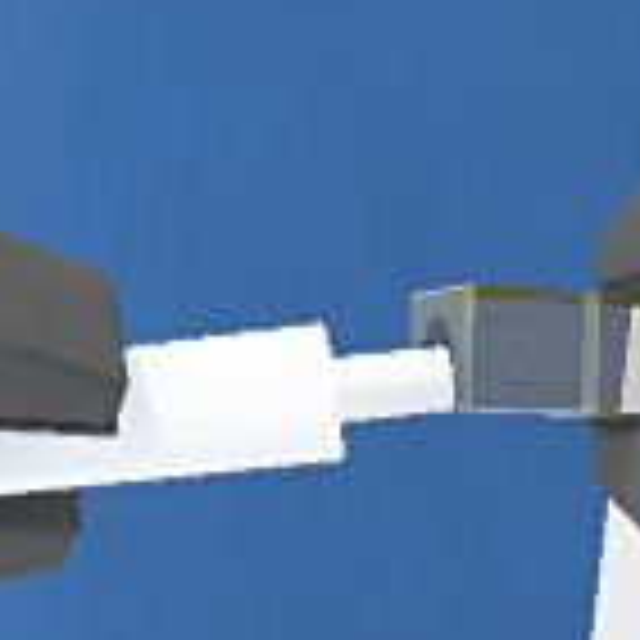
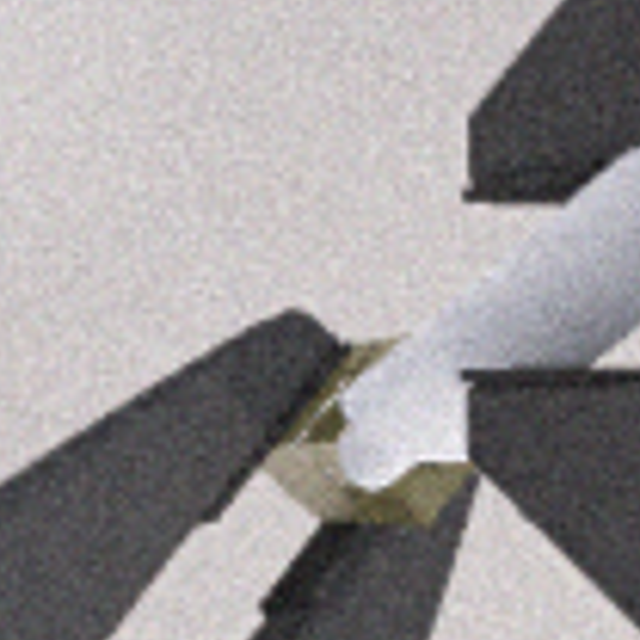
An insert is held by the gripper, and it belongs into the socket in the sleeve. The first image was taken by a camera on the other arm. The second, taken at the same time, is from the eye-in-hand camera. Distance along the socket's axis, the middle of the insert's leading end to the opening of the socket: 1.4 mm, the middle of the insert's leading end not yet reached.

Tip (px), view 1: (447, 378)
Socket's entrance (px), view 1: (437, 348)
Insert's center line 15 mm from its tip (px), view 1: (240, 401)
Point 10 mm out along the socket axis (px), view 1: (312, 342)
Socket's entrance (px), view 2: (428, 428)
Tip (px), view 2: (367, 458)
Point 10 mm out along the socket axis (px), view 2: (478, 426)
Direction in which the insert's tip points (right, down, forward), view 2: [-0.32, 0.34, 0.88]
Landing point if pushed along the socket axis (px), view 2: (361, 458)
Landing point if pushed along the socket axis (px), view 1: (464, 378)

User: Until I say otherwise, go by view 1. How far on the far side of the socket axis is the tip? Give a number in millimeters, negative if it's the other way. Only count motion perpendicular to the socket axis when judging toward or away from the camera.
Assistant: -4.9

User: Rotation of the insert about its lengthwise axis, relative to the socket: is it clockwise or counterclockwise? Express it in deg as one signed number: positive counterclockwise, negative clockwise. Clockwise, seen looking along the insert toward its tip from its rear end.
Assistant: 25

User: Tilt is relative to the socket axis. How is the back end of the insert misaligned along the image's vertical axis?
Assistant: Tilted down

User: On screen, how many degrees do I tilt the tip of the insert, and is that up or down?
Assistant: 9°, down

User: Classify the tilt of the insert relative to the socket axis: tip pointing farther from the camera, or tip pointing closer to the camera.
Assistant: Closer

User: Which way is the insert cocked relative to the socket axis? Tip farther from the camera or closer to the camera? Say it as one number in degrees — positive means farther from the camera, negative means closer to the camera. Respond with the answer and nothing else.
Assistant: -16
